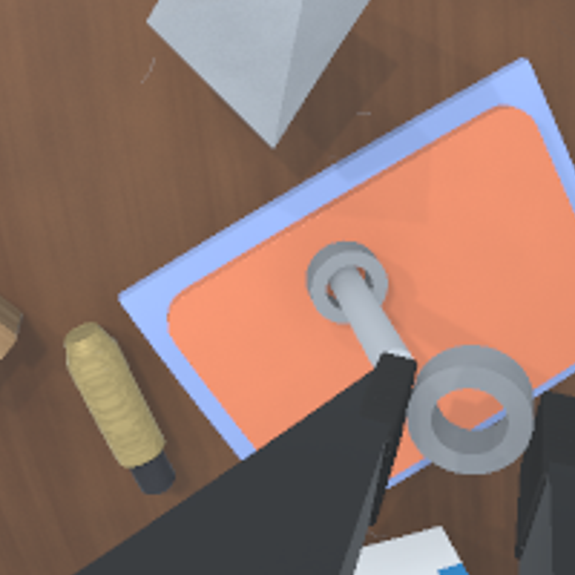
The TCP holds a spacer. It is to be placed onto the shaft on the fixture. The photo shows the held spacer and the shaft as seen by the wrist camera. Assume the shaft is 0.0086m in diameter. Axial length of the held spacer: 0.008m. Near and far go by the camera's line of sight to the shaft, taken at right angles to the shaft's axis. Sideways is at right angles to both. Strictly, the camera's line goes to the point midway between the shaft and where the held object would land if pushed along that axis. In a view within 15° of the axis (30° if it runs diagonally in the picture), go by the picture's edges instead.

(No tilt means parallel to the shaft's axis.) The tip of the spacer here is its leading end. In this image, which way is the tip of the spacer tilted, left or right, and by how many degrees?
Right, 21.1 degrees
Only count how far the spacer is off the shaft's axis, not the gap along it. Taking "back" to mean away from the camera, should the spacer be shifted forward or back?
back
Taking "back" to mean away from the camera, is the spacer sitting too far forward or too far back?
too far forward
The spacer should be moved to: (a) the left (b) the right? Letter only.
a
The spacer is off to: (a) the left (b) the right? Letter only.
b
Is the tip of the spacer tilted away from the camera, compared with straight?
Yes
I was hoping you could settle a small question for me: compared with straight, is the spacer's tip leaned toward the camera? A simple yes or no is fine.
No
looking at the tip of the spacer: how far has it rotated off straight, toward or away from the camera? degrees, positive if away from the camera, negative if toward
+14.8°
